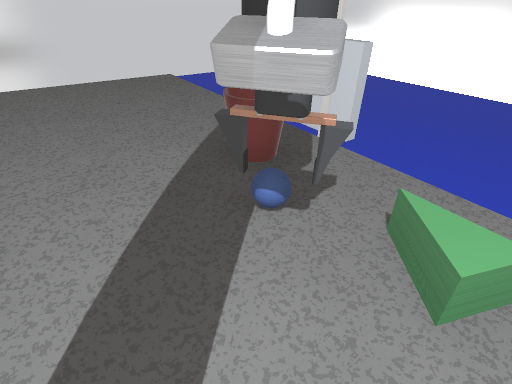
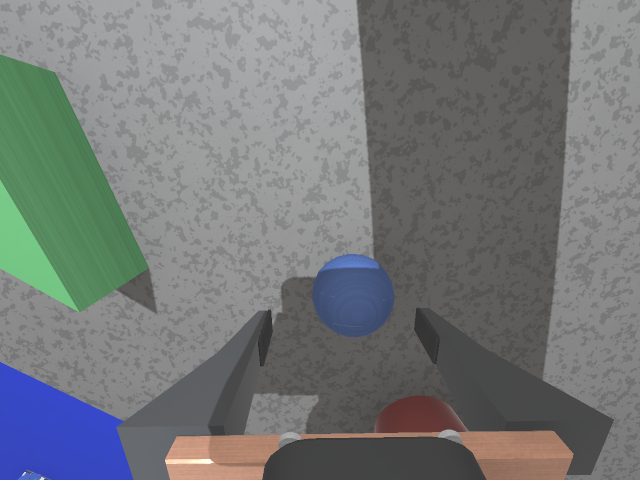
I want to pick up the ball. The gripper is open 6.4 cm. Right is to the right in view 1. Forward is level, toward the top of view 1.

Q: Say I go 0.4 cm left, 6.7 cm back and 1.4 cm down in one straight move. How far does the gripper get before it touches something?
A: All the way
